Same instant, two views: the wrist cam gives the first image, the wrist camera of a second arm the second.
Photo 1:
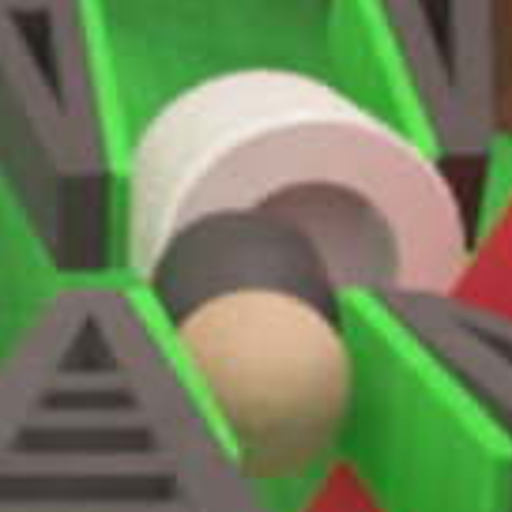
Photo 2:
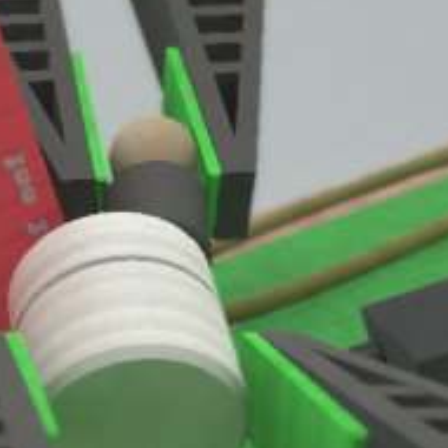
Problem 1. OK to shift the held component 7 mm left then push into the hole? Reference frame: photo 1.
Not yet. That move goes the wrong way. Swing the held component's rear end 7° right, pivoting on its leading end. Shift the held component 7 mm right. Then push it straight in.
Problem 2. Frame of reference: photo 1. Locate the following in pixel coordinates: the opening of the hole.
(311, 268)
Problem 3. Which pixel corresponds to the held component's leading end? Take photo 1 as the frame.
(238, 294)
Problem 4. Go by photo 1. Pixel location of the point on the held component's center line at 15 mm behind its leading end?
(248, 348)
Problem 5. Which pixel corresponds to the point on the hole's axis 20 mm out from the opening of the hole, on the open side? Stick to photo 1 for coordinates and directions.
(374, 337)
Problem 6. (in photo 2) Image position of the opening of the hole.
(108, 293)
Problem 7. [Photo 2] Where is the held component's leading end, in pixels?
(156, 264)
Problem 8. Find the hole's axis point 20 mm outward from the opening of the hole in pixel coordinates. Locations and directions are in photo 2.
(89, 198)
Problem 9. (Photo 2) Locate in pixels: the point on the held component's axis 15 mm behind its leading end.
(154, 195)
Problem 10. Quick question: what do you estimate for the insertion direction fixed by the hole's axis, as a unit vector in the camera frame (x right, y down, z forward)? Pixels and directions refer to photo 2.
[0.02, 0.65, -0.76]
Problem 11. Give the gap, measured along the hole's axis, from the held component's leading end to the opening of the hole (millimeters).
6
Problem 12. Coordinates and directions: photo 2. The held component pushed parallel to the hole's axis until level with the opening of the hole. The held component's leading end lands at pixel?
(164, 295)
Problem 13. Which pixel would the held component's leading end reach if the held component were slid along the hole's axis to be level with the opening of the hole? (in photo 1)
(224, 275)
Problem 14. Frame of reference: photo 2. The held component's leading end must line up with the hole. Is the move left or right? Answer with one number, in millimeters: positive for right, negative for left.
-6
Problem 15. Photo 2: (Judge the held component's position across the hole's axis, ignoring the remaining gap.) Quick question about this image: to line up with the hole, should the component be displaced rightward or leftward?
It should be displaced leftward.
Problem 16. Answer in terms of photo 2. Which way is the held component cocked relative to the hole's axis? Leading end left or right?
Left
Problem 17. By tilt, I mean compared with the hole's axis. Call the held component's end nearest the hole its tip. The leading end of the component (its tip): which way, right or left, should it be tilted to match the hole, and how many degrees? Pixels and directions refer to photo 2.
Right, 7°
